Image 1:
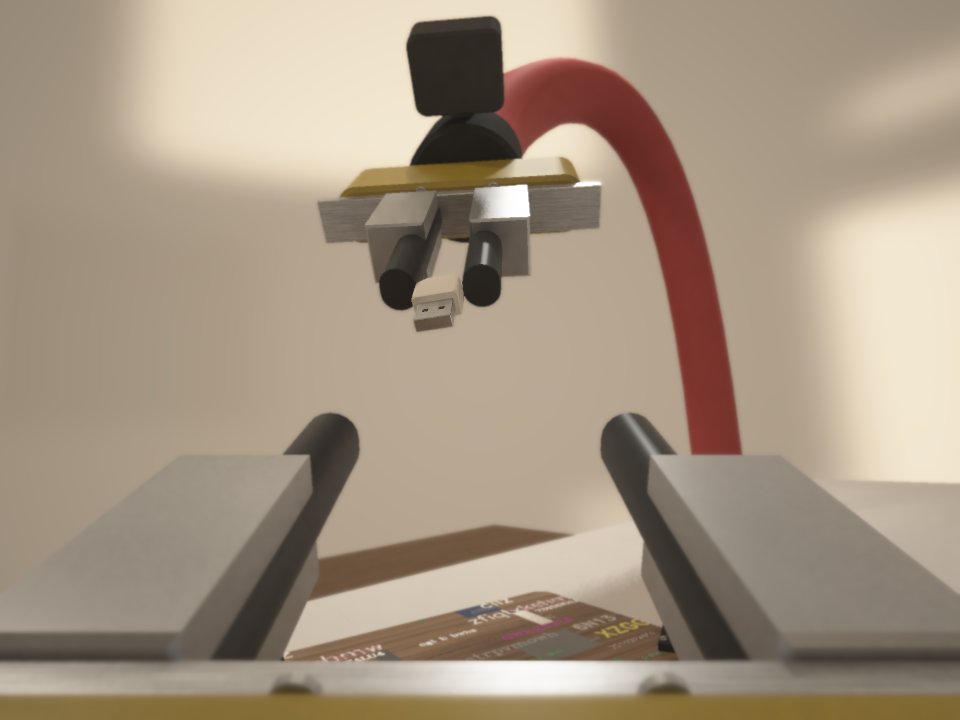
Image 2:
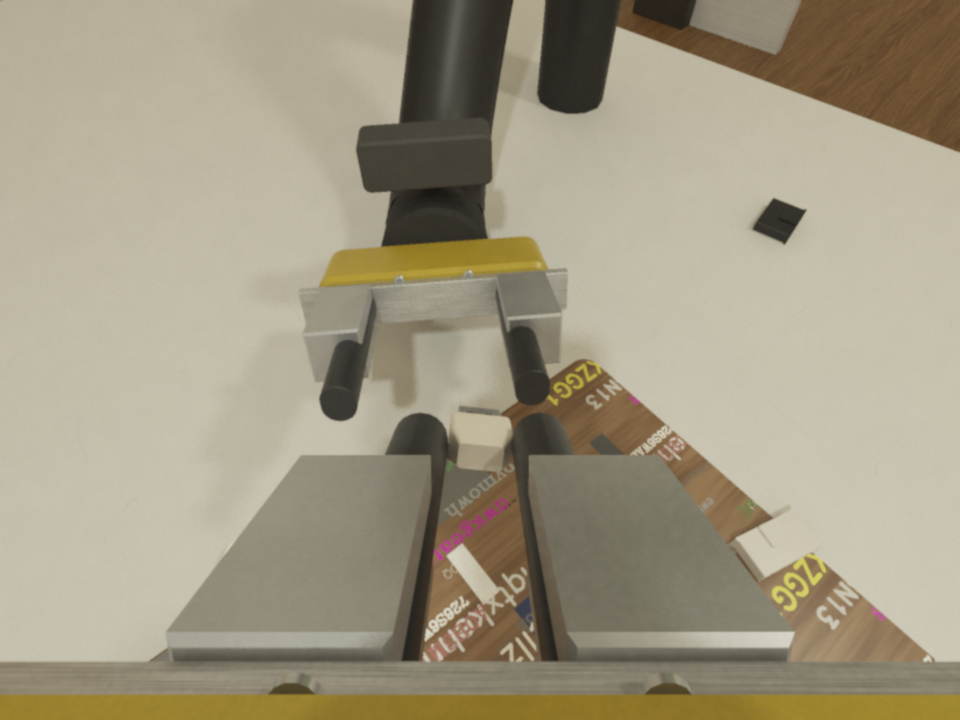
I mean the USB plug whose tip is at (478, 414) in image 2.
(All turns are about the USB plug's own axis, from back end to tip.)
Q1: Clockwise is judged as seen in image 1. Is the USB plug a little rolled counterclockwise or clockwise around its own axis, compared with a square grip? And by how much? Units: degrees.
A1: 6.7 degrees counterclockwise
